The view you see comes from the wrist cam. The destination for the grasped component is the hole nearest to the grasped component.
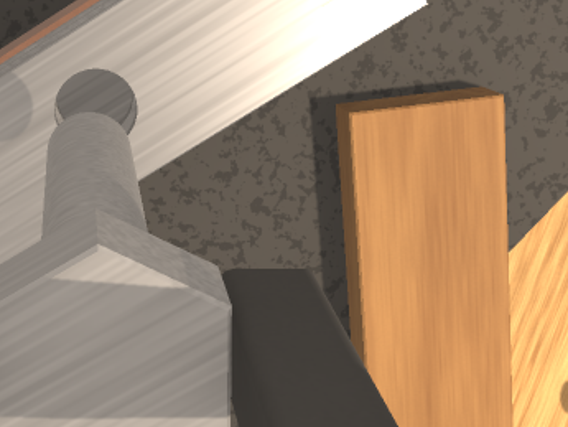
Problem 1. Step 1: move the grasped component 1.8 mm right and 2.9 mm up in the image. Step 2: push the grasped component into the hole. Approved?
Not yet. Tilt the grasped component's rear end 6° up in the image, pivoting on its leading end. Then make that move, and push it straight in.
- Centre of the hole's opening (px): [95, 109]
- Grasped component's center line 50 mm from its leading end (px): [97, 279]
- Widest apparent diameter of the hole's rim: 83 px
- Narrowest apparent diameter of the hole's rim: 81 px
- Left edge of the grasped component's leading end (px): [47, 152]
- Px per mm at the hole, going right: 4.4
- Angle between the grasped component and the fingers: 0°
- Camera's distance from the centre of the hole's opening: 19.2 cm
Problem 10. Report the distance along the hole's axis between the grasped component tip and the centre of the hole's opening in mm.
Hard to tell from nearly end-on: about 21 to 41 mm. A look from the side would help.
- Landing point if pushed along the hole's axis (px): [87, 122]
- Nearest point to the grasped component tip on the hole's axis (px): [98, 137]
